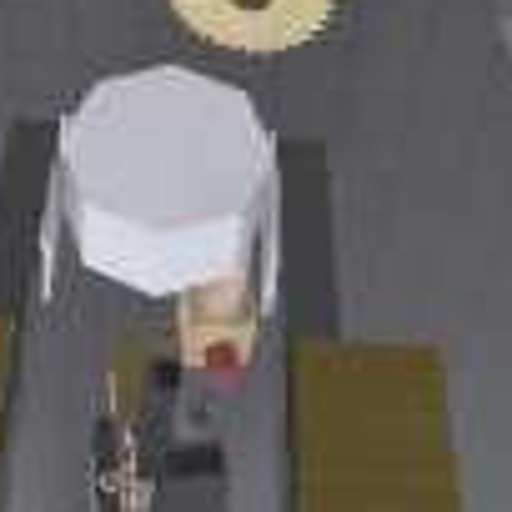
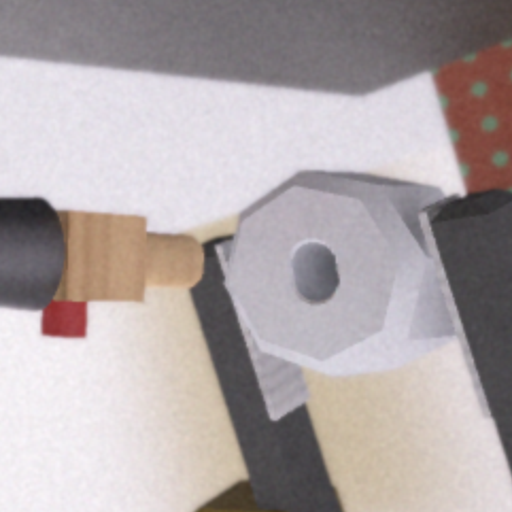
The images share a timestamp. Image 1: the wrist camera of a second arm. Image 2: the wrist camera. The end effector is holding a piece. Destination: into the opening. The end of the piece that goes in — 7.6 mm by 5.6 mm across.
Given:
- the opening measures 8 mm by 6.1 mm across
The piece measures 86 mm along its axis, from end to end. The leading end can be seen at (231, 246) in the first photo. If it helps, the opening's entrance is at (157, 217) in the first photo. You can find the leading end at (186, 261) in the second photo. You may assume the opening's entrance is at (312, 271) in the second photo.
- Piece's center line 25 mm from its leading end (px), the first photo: (214, 322)
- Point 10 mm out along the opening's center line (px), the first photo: (155, 256)
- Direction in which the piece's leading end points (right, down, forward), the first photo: [0.12, -0.53, -0.84]
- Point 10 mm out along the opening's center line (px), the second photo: (267, 273)
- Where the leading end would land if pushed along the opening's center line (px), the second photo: (233, 259)
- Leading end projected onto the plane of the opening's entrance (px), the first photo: (237, 205)
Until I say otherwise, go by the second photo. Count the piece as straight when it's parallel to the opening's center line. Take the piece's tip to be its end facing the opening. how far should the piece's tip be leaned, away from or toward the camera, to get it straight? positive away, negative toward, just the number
-2°
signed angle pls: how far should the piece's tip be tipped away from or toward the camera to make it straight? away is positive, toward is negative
-2°
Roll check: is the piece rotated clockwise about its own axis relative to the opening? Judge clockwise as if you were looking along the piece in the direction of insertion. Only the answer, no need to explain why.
Yes
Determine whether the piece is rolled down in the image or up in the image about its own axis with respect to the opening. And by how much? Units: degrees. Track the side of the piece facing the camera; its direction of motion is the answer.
9 degrees down
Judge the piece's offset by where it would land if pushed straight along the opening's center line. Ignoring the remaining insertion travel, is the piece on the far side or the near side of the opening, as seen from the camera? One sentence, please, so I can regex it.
It is on the far side.
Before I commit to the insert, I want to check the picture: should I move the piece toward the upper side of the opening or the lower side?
Move it toward the lower side in the picture.
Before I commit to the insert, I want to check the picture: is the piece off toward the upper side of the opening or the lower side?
It's off toward the upper side in the picture.
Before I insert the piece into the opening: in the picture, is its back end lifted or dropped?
Lifted
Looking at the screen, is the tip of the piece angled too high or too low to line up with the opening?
Too low
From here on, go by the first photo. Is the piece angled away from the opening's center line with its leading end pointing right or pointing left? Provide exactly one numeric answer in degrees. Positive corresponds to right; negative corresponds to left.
+2
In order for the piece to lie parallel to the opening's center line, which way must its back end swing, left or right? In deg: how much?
2 degrees right
